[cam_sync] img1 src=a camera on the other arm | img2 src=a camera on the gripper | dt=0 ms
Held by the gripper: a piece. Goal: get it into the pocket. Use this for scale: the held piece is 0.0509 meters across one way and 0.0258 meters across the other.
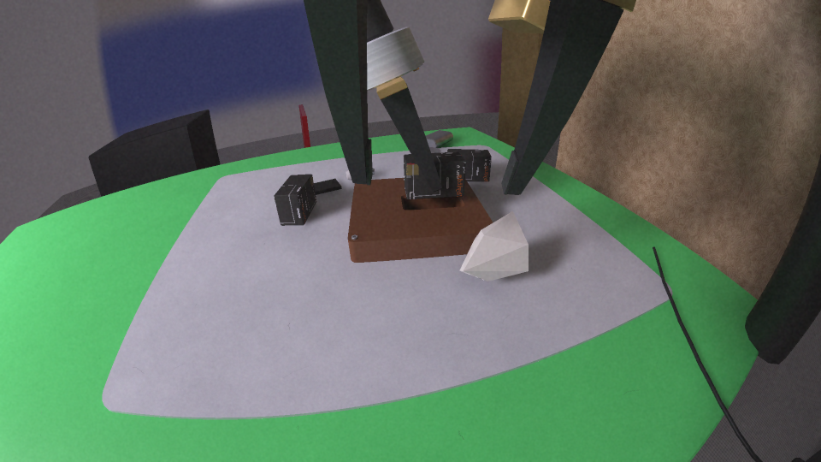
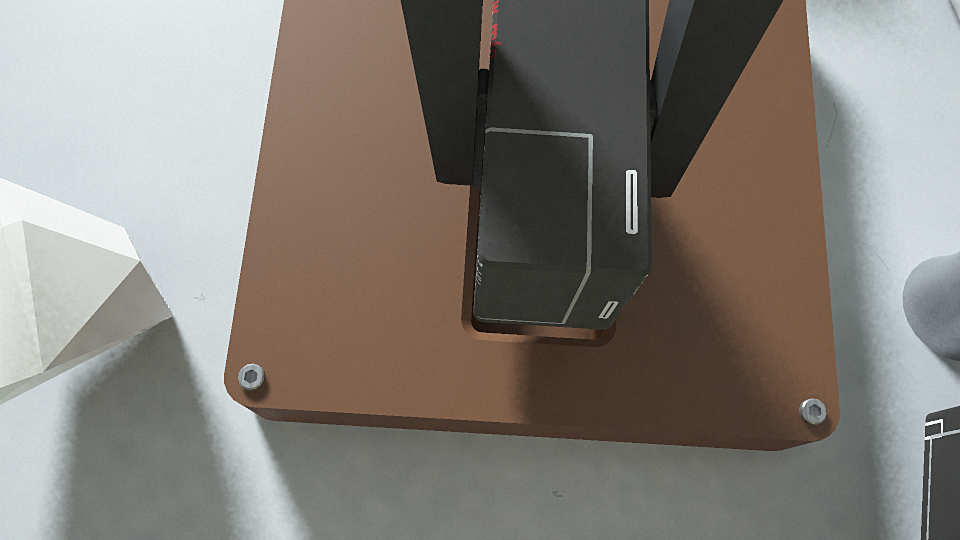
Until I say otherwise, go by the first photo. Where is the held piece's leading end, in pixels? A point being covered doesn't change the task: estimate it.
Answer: [433, 192]
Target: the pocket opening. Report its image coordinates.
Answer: [432, 200]
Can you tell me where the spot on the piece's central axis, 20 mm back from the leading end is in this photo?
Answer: [433, 171]
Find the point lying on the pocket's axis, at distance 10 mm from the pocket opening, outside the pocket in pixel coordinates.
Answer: [432, 190]
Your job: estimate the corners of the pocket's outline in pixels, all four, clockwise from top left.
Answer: [402, 196], [456, 193], [463, 205], [405, 209]
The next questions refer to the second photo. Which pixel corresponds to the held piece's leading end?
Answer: [546, 200]
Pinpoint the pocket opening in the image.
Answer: [542, 211]
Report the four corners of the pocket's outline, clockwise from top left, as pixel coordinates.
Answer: [485, 96], [607, 105], [605, 337], [470, 329]
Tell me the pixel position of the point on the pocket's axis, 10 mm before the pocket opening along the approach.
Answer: [547, 191]
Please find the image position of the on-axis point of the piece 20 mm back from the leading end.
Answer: [559, 153]
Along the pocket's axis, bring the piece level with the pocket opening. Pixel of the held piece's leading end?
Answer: [542, 217]
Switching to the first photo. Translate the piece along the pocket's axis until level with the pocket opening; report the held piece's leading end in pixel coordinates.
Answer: [433, 200]
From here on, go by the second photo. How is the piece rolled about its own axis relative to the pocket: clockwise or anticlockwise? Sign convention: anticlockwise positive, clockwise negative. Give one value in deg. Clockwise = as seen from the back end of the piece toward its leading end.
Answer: 0
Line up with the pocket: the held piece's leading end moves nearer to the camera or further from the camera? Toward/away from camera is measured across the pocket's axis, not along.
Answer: further
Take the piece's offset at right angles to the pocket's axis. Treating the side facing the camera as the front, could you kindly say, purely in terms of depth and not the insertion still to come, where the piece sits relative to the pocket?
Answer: In front of it
